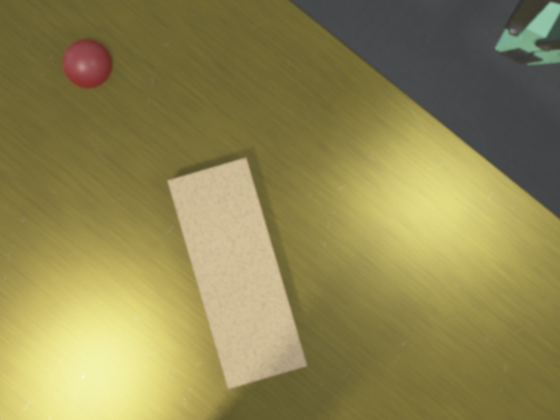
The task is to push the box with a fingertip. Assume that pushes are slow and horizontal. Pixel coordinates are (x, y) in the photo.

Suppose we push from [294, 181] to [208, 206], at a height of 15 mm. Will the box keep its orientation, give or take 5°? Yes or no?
No
